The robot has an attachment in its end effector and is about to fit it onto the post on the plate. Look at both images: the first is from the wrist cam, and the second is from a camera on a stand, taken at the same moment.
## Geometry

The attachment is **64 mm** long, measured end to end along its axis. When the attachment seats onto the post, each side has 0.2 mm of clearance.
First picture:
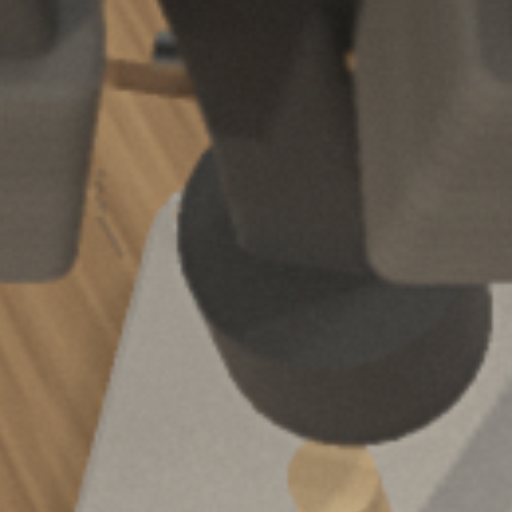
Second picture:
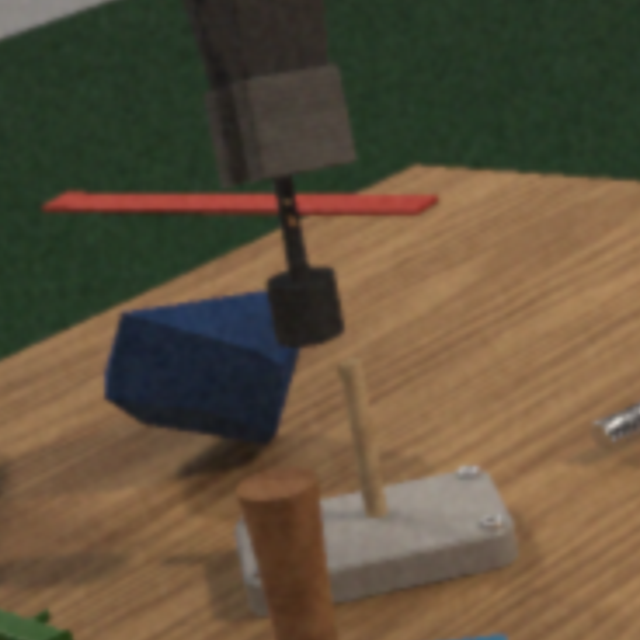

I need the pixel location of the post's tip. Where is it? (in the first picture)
[332, 477]
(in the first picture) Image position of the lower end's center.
[352, 314]
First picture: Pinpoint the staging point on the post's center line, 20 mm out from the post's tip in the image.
[294, 382]
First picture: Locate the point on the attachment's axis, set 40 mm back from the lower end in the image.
[269, 44]
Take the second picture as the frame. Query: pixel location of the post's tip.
[349, 362]
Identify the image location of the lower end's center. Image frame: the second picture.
[310, 335]
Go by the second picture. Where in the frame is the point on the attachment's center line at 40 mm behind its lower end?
[283, 185]
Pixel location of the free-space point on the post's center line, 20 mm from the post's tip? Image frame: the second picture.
[336, 288]
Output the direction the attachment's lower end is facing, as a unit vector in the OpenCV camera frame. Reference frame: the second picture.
[0.16, 0.95, 0.26]
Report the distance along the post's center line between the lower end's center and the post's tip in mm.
9.0 mm
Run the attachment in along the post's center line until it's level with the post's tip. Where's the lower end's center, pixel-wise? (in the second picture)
[316, 368]
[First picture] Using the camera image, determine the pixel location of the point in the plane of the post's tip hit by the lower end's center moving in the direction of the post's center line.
[366, 359]
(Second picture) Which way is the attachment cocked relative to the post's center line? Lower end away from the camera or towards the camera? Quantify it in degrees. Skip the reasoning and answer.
0°
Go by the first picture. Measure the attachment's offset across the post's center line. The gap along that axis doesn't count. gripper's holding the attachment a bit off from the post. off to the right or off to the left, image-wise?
to the right
